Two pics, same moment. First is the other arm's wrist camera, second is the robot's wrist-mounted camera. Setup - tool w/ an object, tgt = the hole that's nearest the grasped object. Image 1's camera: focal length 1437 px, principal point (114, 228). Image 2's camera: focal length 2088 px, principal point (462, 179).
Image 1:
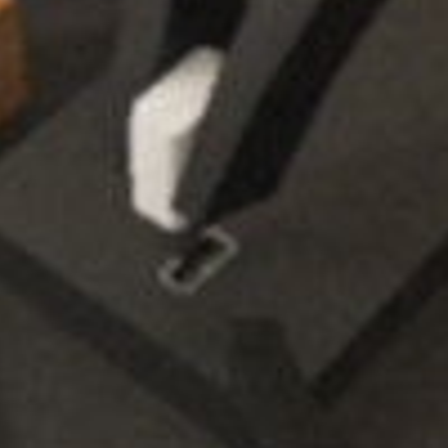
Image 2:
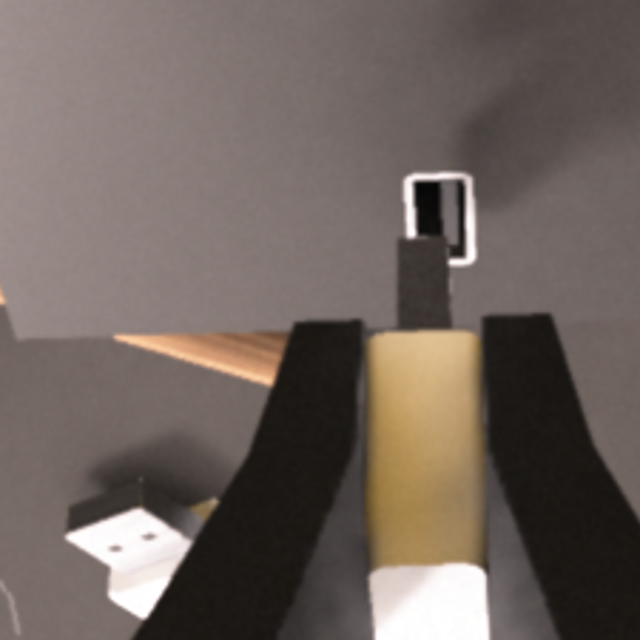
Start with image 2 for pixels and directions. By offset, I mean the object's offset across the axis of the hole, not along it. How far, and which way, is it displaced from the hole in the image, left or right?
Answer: 1.5 mm left

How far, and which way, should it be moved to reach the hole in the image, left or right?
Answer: 1.5 mm right
